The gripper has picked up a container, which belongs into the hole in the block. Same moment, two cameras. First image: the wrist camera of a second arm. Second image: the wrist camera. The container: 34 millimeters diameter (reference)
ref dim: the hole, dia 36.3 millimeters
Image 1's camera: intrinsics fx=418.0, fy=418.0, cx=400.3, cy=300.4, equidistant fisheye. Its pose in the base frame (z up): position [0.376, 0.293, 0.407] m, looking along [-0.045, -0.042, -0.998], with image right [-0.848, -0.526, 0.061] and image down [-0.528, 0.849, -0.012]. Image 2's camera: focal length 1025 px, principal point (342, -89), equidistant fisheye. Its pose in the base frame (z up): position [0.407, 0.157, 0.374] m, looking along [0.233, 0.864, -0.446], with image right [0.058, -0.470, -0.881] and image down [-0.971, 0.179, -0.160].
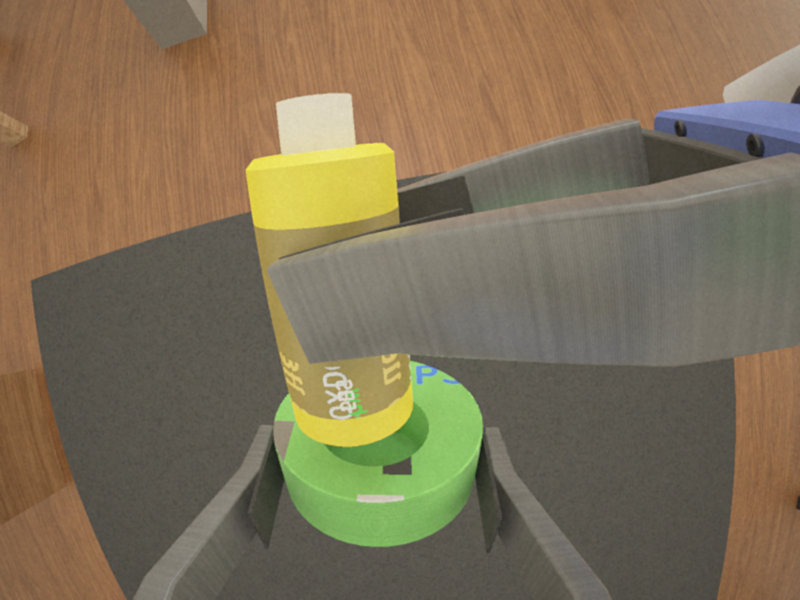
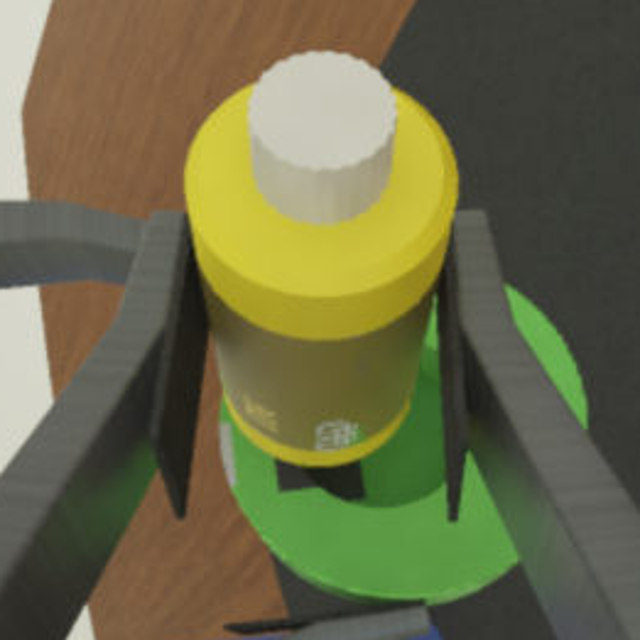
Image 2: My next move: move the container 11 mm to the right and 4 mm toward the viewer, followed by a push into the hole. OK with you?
Not yet. Tilt the container's back end 4° to the left and 4° toward the viewer, pivoting on its leading end. Then make that move, and push it straight in.
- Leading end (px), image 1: (354, 411)
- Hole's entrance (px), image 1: (374, 425)
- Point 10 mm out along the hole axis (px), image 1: (373, 403)
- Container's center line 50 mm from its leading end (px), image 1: (329, 243)
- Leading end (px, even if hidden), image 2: (318, 382)
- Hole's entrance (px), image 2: (380, 418)
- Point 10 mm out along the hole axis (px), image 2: (381, 405)
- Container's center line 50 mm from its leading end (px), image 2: (320, 252)
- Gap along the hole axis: 16 mm
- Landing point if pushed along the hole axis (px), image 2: (322, 404)
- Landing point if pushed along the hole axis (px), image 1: (358, 448)
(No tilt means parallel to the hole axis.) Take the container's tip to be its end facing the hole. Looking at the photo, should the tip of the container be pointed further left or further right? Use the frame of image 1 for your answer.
It should be pointed further left.
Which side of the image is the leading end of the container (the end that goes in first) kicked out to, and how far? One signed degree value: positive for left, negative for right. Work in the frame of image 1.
-4°
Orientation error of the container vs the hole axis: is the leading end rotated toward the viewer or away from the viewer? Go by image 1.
Toward
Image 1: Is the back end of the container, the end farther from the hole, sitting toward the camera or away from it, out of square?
Away from it
